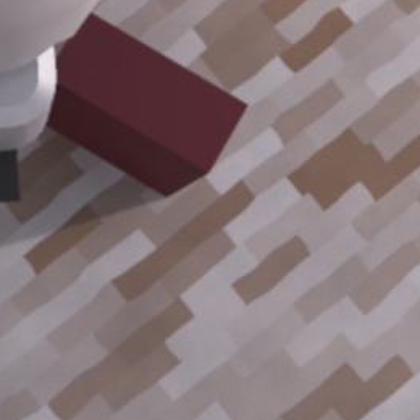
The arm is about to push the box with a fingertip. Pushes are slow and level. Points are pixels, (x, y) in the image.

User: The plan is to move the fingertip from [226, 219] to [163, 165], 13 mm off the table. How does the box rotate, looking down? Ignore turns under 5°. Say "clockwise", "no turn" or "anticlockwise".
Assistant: no turn
